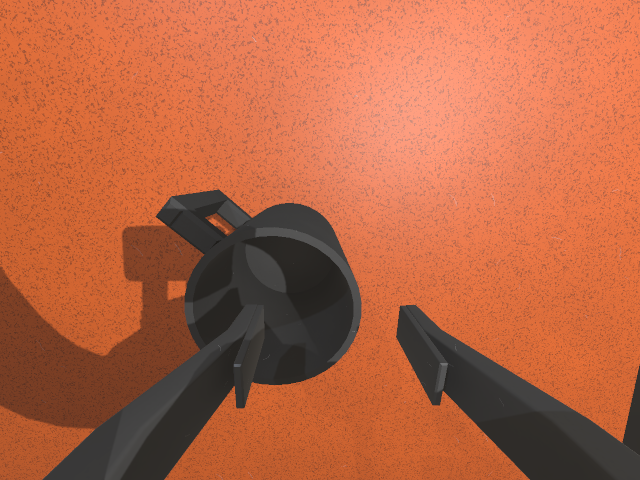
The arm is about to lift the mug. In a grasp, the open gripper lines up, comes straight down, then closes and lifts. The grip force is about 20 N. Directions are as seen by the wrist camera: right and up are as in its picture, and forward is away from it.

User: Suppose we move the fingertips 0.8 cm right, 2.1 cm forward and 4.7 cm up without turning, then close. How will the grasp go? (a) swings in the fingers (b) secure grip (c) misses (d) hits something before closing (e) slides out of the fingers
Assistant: d
